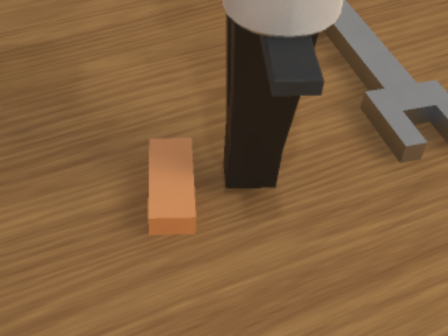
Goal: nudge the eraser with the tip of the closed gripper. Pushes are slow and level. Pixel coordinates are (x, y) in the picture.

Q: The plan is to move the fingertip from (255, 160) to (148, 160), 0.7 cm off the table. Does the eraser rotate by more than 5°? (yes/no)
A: yes
